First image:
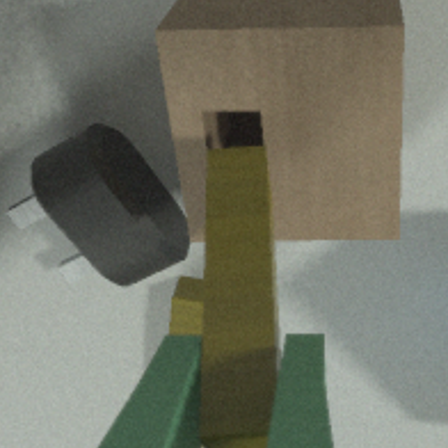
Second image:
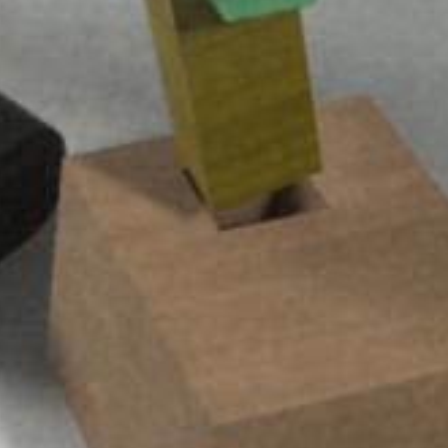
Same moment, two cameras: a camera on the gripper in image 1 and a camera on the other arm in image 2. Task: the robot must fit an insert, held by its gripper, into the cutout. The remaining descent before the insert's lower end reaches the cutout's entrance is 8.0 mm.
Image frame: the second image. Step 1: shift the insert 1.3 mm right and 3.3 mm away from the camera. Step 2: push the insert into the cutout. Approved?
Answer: No. Swing the insert's tail end 10° right and 14° away from the camera, pivoting on its tip. Then make that move, and push it straight in.
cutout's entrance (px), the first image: x=235, y=147
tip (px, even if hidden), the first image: x=241, y=175
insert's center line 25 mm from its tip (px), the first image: x=242, y=261
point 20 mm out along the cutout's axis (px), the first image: x=222, y=189
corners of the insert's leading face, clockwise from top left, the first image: x=210, y=149, x=263, y=146, x=269, y=199, x=220, y=202
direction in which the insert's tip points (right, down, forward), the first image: [-0.10, -0.78, 0.61]
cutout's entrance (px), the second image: x=254, y=188
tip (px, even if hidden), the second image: x=249, y=162
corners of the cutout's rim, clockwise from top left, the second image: x=180, y=169, x=287, y=147, x=330, y=207, x=220, y=231
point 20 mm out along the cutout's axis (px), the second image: x=269, y=87
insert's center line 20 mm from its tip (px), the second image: x=234, y=80
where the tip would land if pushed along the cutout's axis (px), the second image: x=243, y=202
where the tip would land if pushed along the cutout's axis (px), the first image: x=245, y=159

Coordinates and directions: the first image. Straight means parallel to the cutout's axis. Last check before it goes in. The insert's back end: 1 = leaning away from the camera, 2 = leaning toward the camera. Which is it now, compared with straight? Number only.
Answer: 1
